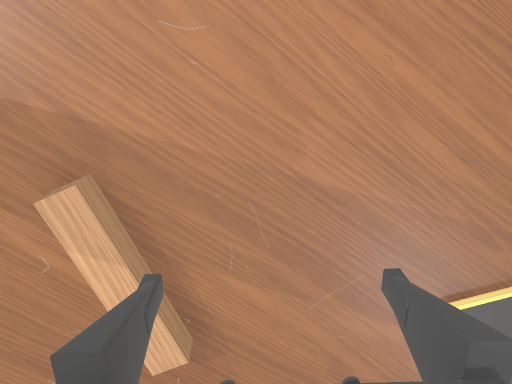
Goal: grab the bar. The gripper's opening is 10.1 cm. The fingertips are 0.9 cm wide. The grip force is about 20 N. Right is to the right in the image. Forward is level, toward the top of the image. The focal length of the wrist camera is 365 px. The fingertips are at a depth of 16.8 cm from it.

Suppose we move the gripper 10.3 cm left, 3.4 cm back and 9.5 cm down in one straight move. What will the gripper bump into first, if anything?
The bar

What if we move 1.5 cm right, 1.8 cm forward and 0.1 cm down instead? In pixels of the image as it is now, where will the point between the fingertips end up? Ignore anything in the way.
[305, 247]

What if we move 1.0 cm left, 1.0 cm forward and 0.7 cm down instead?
[250, 254]
